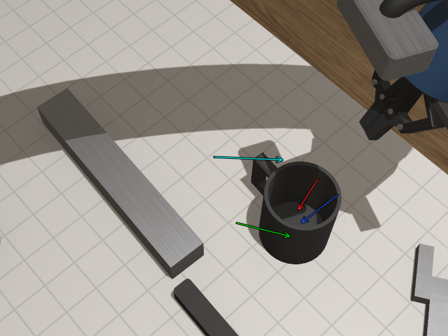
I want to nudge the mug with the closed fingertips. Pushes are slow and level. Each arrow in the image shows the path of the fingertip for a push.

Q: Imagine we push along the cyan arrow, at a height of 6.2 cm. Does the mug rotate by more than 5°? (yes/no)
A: yes
